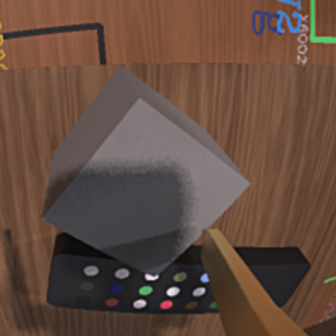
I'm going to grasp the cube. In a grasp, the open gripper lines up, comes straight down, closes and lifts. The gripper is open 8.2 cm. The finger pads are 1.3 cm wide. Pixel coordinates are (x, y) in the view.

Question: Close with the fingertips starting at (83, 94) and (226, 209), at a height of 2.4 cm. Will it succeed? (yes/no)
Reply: yes
